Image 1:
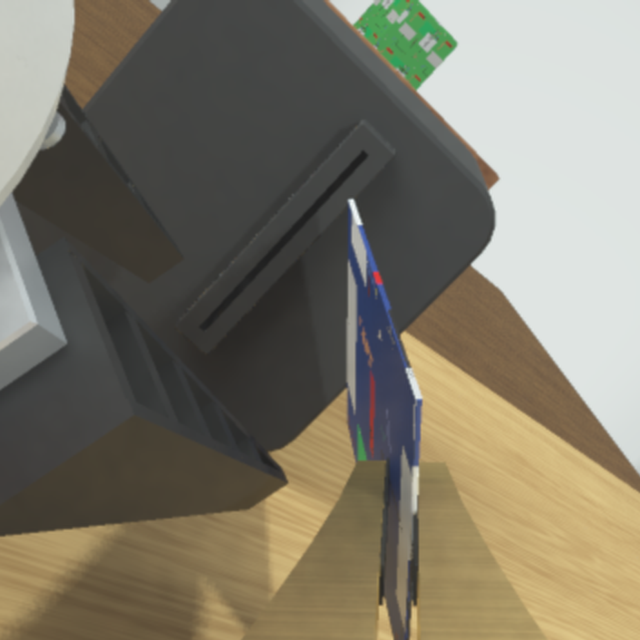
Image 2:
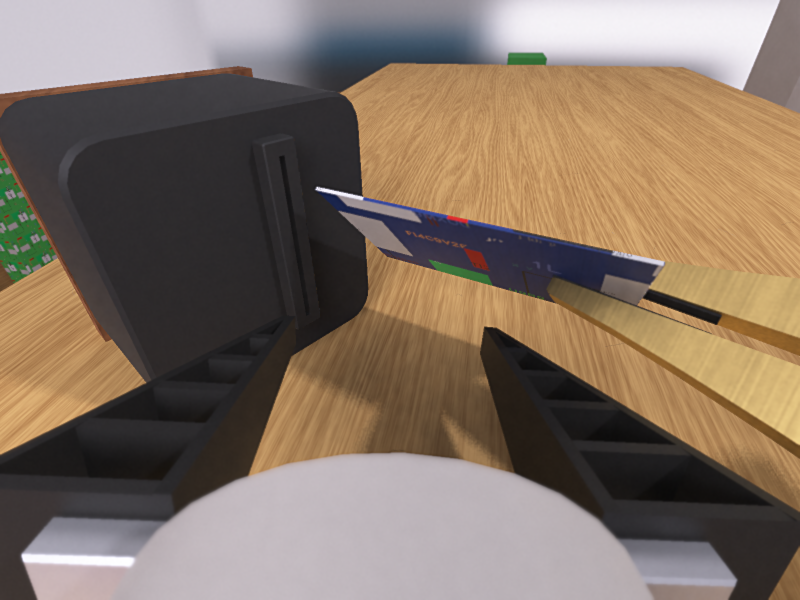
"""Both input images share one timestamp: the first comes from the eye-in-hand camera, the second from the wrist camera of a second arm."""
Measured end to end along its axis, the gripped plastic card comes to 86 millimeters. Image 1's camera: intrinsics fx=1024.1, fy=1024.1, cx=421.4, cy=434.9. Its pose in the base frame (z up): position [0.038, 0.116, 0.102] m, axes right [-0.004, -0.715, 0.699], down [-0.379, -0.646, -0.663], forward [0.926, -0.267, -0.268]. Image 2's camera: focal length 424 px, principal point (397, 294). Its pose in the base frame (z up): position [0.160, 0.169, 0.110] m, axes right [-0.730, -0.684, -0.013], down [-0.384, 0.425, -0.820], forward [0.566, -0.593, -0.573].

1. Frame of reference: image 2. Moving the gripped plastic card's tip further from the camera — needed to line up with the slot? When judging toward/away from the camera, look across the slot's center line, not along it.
No
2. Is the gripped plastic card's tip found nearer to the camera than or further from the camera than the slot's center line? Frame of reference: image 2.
Further
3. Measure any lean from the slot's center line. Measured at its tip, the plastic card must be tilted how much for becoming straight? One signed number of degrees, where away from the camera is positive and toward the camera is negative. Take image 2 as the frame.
+10°
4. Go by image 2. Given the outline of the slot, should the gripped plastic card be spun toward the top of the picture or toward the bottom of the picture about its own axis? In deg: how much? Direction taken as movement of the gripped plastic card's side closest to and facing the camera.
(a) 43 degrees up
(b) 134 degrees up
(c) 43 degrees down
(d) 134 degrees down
a
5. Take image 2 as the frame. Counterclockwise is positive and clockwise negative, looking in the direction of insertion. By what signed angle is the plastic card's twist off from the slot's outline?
+43°
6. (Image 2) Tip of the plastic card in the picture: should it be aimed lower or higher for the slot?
higher
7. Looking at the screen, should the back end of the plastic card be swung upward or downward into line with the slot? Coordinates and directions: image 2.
downward
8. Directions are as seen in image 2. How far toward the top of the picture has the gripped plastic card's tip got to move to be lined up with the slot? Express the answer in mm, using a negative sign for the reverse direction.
-13.4
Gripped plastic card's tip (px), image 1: (349, 316)
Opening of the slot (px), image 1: (281, 243)
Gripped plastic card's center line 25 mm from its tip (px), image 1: (363, 368)
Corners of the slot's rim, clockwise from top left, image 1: (361, 151), (367, 157), (206, 330), (200, 325)
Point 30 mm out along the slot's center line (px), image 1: (262, 275)
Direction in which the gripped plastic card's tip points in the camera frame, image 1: [-0.17, -0.52, 0.84]
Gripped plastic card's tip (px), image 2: (357, 227)
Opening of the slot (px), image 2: (296, 244)
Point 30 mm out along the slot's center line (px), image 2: (362, 280)
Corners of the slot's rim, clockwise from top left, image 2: (279, 158), (284, 157), (310, 312), (306, 314)
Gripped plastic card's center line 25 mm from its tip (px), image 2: (424, 244)
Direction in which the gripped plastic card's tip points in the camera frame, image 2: [-0.87, -0.27, 0.41]
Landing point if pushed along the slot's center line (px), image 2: (348, 223)
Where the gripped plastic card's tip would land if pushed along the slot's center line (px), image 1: (350, 311)
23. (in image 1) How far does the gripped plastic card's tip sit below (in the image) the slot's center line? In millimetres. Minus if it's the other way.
15.4
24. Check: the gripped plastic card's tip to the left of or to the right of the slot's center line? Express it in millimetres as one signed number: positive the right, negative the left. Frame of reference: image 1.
14.9
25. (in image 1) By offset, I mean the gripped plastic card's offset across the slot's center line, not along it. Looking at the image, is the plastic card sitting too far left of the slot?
No
